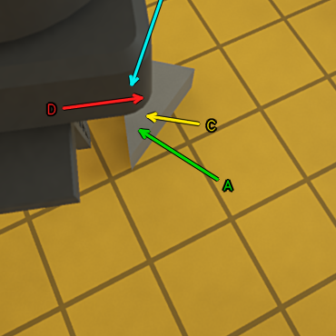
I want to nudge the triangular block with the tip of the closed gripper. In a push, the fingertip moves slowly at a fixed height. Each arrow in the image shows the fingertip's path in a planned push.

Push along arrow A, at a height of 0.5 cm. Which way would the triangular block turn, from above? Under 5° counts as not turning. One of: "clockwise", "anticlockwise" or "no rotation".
clockwise
